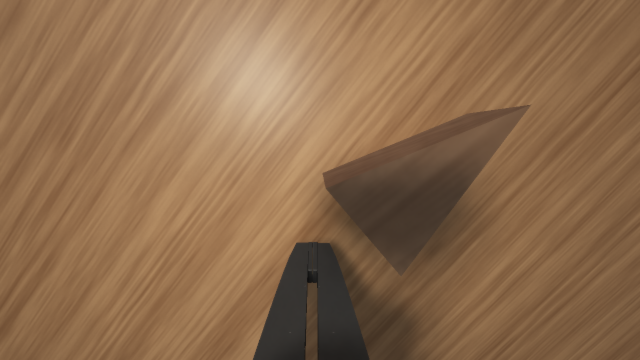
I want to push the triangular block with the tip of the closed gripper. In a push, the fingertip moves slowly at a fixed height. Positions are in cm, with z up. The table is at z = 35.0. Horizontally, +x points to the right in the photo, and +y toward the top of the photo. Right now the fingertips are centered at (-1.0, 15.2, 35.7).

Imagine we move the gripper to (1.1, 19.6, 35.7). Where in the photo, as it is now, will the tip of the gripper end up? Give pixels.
(350, 174)

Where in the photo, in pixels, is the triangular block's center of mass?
(400, 183)

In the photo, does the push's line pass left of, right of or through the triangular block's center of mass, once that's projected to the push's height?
Left of it

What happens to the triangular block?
It slides, and turns clockwise by about 15° (seen from above).

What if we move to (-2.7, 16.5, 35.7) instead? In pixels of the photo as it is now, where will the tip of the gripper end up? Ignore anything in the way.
(282, 227)
